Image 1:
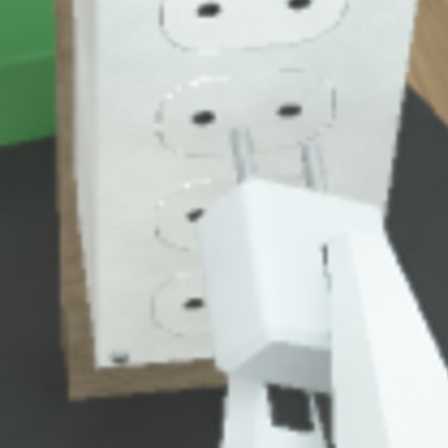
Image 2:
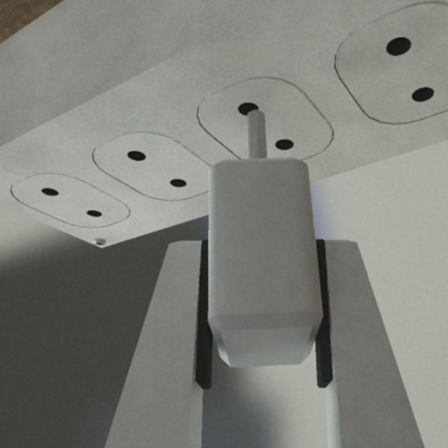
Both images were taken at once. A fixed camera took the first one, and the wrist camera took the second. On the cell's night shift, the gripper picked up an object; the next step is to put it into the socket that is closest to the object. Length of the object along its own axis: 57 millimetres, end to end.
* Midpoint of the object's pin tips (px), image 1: [275, 137]
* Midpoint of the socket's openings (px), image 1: [246, 114]
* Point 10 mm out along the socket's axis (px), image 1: [252, 152]
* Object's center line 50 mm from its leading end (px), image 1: [308, 340]
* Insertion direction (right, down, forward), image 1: [-0.10, -0.85, 0.52]
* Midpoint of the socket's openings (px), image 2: [267, 127]
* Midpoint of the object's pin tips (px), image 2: [256, 138]
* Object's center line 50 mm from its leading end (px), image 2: [264, 319]
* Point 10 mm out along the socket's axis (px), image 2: [267, 158]
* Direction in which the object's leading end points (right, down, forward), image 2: [-0.05, -0.90, 0.44]
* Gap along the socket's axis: 0.0067 m
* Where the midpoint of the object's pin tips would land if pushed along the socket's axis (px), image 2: [256, 117]
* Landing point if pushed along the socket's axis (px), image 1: [270, 112]

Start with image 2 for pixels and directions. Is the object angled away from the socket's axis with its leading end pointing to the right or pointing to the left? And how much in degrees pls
Left, 2°

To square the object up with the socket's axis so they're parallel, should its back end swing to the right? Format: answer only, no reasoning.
No

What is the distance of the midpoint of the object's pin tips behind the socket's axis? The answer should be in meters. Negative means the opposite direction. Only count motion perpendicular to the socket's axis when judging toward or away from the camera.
-0.0045

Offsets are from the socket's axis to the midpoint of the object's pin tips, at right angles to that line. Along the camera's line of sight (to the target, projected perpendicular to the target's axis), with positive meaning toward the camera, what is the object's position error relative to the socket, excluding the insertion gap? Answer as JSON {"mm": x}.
{"mm": 4.5}

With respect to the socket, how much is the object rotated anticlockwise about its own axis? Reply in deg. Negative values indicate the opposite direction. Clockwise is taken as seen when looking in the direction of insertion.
-32

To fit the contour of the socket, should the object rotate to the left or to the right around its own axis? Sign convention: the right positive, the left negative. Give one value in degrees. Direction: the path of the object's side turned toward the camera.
-32

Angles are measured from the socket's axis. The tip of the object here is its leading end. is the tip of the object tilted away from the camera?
yes

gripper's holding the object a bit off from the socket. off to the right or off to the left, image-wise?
to the left

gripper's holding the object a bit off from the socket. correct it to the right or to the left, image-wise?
to the right

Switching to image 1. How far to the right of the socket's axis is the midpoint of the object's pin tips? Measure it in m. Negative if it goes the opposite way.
0.0054

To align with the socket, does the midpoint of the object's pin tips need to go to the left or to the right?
Left
